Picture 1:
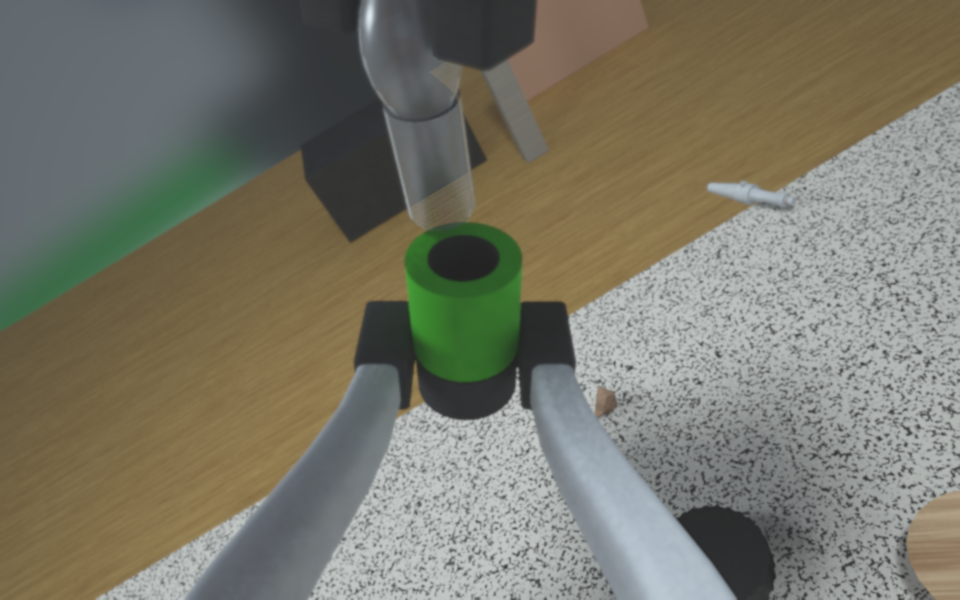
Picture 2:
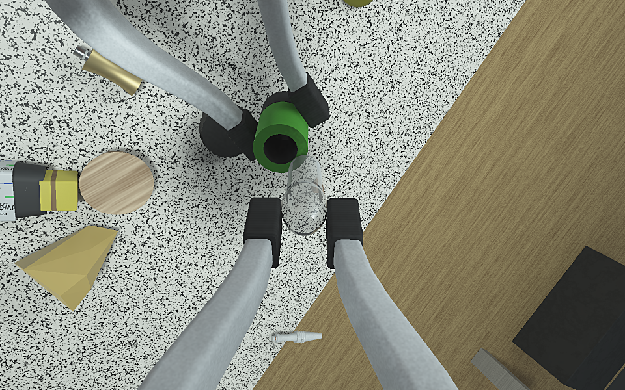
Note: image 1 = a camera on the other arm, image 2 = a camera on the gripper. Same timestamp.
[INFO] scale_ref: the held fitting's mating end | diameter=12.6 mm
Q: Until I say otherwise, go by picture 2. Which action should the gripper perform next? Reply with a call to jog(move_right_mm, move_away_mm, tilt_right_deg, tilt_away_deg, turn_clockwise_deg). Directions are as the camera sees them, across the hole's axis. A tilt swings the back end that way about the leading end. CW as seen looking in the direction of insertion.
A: jog(-10.1, -6.7, 0, 9, 0)
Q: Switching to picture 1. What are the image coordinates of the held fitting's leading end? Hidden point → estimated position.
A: (442, 208)
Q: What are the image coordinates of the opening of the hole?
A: (463, 257)
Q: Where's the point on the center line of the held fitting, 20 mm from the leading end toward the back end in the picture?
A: (425, 119)
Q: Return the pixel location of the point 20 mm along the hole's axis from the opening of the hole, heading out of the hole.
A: (460, 159)
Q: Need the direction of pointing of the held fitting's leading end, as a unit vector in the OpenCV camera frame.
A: [0.09, 0.63, 0.77]
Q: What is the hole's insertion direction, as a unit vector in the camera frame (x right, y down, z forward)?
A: [0.01, 0.72, 0.69]
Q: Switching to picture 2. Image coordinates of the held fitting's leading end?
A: (304, 169)
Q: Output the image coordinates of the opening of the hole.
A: (280, 149)
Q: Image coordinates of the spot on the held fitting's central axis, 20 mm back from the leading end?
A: (304, 191)
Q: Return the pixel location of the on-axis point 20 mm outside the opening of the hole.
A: (276, 176)
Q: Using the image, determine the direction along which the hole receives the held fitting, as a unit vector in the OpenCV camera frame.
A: [0.00, -0.56, 0.83]
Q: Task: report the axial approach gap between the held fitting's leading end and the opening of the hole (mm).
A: 2.6
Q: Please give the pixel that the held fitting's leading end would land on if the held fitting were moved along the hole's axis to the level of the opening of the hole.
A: (305, 166)
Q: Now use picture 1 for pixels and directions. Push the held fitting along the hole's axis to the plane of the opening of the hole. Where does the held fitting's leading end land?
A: (442, 219)
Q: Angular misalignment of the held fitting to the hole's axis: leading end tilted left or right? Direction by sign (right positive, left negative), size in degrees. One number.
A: +5
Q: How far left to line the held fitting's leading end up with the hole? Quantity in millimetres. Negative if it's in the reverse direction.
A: -3.5
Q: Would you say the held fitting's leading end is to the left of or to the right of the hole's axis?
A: left
